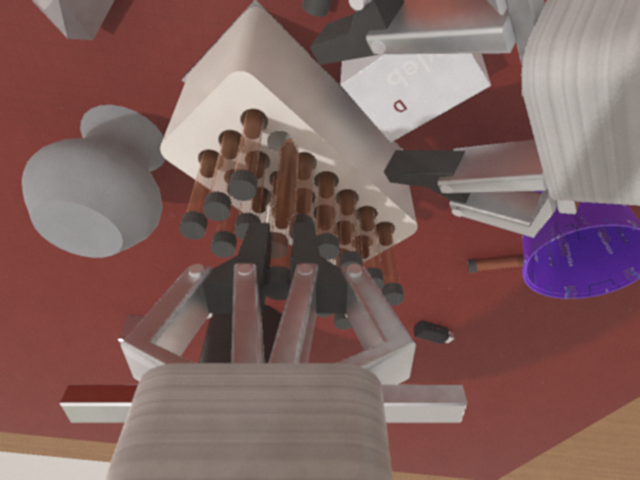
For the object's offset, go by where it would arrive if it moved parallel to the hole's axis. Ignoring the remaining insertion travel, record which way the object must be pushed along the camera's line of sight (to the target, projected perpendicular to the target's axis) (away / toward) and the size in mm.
Away, 3.9 mm
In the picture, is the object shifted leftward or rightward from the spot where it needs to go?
It's shifted rightward.
